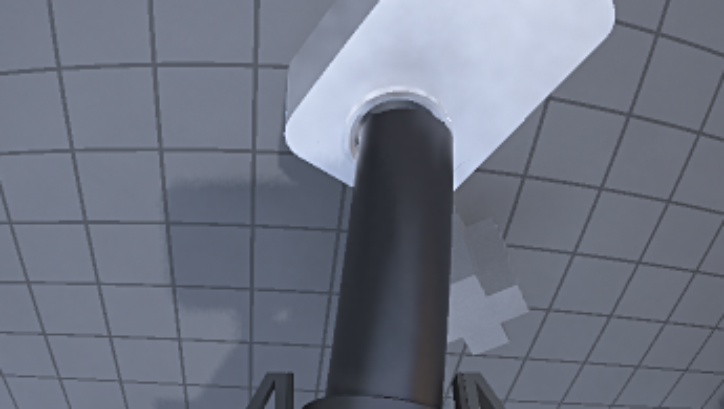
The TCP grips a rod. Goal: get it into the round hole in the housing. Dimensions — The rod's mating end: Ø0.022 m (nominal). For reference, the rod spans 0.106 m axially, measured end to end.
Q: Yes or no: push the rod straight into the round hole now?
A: No. Tilt the rod's tail end 14° to the right and 17° nearer to the camera, pivoting on its tip. Shift the rod 2.2 mm to the left and 8.8 mm further from the camera. Then slide it straight in.
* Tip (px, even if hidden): (406, 135)
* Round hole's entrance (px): (399, 140)
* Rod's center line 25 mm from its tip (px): (400, 221)
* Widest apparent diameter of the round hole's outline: 87 px
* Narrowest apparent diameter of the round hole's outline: 74 px
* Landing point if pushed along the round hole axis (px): (399, 109)
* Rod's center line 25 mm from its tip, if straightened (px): (422, 194)
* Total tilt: 21°
